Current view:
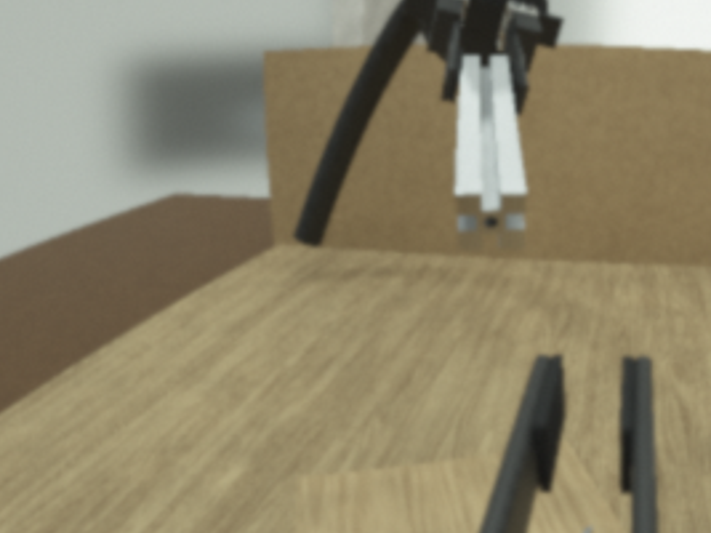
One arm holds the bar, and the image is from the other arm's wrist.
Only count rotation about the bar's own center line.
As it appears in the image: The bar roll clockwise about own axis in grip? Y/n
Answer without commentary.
no
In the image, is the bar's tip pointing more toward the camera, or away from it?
toward
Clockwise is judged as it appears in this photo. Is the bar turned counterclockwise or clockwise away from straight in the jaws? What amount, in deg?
counterclockwise, 12.7°
